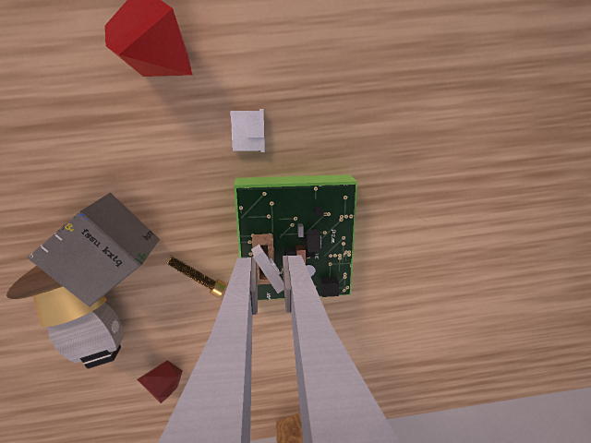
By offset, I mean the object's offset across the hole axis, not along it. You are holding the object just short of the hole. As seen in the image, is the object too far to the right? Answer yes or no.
Yes
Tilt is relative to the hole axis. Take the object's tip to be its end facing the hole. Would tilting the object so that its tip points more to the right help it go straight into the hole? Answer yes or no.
yes
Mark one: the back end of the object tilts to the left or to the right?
right
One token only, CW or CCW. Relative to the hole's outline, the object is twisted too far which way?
CCW
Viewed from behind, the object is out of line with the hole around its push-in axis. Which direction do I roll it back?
Clockwise
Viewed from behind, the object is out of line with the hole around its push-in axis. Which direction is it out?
Counterclockwise
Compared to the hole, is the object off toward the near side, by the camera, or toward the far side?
Toward the near side, 2 mm.
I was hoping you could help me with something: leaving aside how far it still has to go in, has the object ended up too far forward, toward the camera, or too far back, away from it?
forward
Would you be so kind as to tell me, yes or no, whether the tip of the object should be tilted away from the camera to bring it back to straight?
No
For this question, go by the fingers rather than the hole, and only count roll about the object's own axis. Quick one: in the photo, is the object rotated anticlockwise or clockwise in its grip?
It's rotated anticlockwise in its grip.
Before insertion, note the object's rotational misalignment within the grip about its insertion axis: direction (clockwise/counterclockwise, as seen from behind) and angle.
Counterclockwise, 30°
